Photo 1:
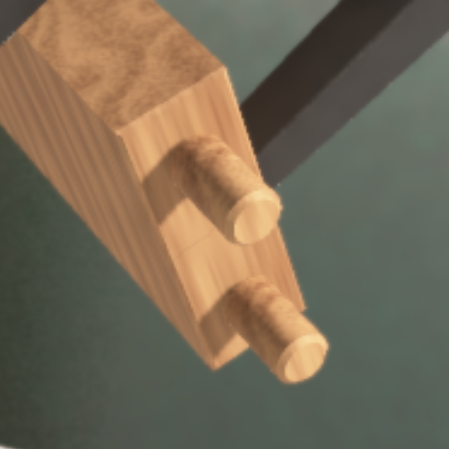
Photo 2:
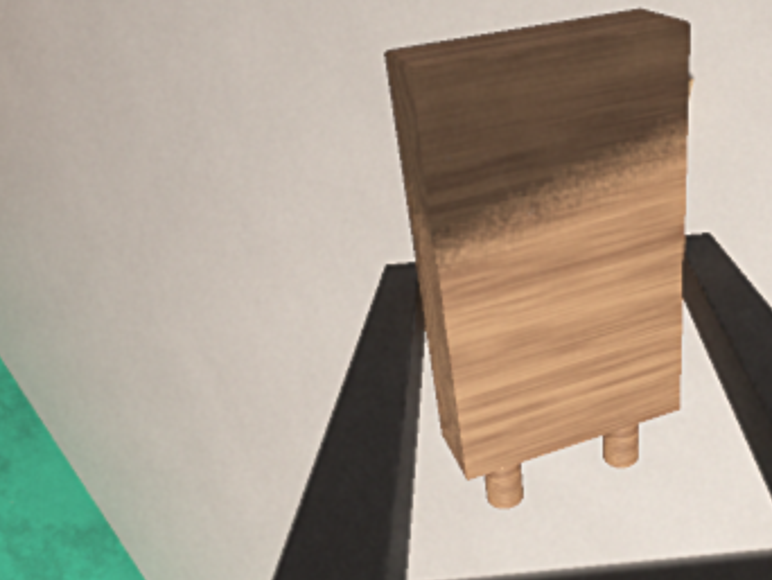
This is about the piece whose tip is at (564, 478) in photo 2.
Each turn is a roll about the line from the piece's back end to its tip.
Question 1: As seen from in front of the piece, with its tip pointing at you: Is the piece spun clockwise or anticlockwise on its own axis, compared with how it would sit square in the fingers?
clockwise
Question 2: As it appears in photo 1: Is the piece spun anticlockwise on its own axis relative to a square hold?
no
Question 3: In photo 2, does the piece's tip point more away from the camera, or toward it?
away
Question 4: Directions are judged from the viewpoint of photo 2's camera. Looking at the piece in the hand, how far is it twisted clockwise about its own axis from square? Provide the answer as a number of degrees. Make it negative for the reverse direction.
-20
